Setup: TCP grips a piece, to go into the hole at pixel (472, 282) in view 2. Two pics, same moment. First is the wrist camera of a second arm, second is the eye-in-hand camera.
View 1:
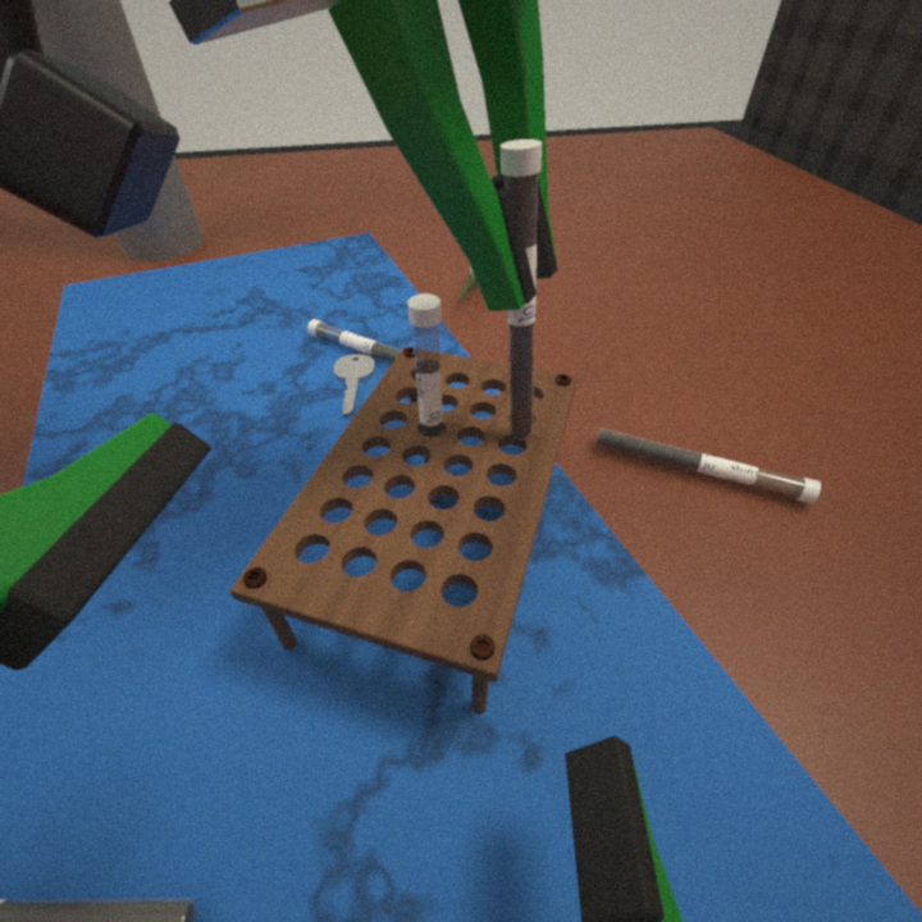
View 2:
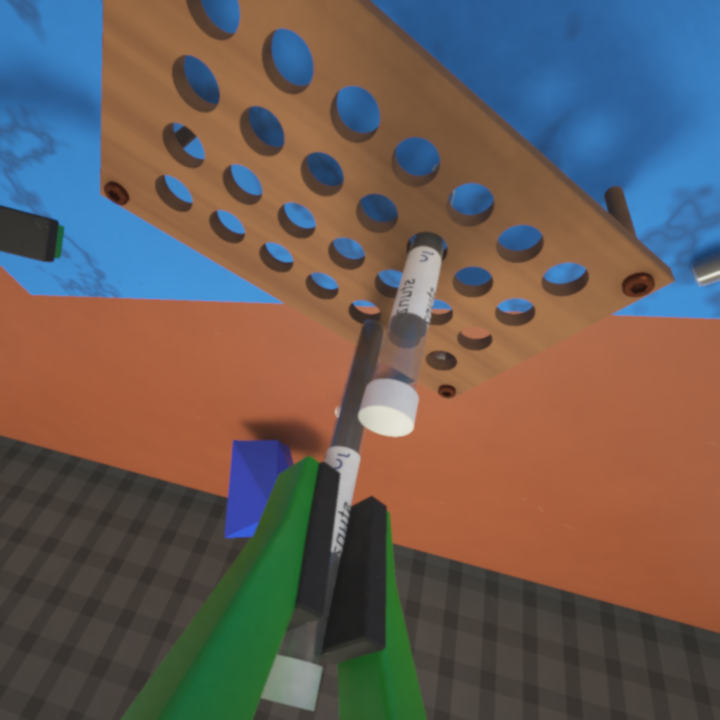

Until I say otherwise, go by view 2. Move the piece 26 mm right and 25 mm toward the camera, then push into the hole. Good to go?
Not yet. Swing the piece's rear end 3 degrees left and 4 degrees away from the camera, pivoting on its leading end. Then make that move, and push it straight in.
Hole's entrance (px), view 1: [445, 402]
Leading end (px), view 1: [521, 433]
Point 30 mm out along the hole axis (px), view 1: [443, 338]
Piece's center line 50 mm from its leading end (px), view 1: [521, 310]
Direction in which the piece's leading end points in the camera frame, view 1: [0.08, 0.73, 0.68]
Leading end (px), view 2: [373, 328]
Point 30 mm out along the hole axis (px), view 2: [462, 367]
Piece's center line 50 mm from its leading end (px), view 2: [340, 466]
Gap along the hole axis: 2 mm
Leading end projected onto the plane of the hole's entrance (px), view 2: [374, 324]
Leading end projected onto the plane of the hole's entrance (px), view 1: [521, 436]
